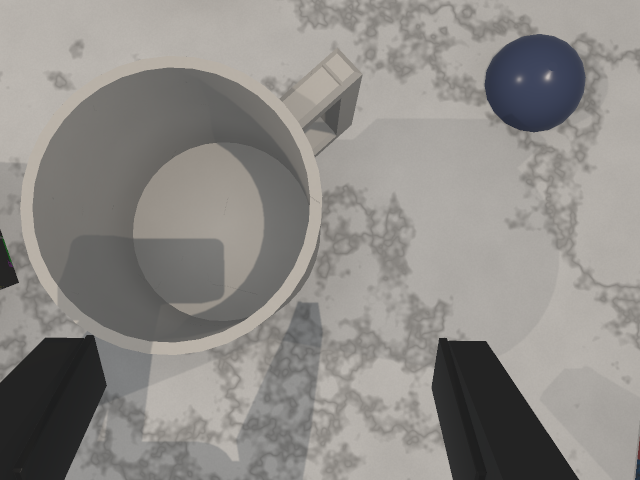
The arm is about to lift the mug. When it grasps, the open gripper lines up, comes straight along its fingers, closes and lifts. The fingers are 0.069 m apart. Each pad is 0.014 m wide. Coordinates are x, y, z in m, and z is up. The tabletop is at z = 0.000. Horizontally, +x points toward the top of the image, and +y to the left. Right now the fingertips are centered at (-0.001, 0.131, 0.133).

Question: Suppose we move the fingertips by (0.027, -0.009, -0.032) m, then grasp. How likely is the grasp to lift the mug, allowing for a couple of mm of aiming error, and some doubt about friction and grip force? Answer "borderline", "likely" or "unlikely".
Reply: unlikely

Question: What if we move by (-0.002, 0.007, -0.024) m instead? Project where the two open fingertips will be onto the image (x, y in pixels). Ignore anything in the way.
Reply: (112, 355) and (388, 357)

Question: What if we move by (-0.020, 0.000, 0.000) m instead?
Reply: (98, 459) and (436, 461)

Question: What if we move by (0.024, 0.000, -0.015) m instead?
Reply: (129, 248) and (419, 250)

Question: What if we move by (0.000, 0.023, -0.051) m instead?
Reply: (89, 336) and (320, 338)
